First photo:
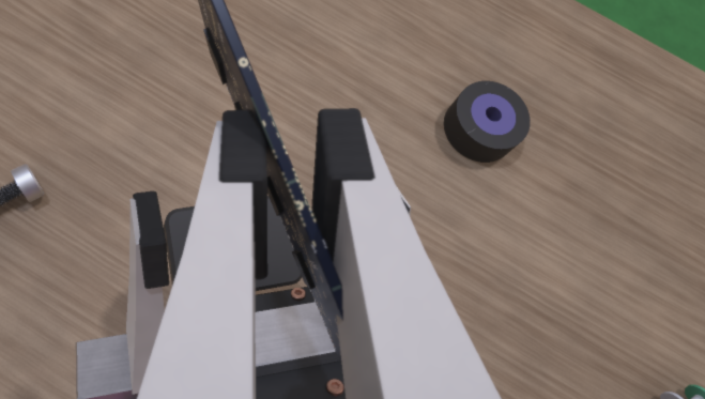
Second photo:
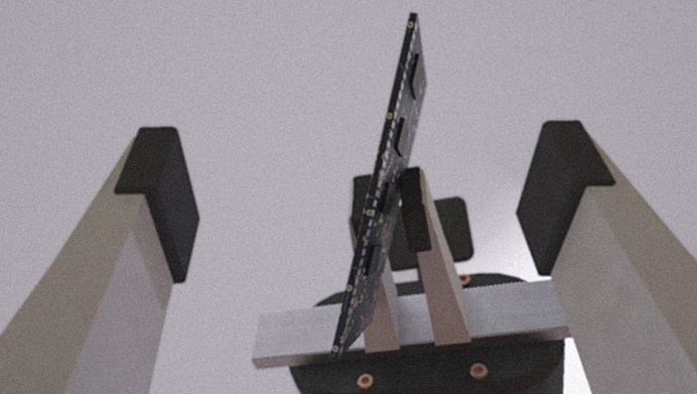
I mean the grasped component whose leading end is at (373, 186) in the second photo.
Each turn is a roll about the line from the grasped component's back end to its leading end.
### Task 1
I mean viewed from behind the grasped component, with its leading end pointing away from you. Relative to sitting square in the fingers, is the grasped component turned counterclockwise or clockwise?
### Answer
counterclockwise
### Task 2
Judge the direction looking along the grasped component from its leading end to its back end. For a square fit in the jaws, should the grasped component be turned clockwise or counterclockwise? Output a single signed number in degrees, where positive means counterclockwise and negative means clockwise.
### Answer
21.3
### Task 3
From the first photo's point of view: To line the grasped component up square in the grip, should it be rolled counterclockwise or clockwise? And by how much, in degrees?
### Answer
clockwise, 21.3 deg
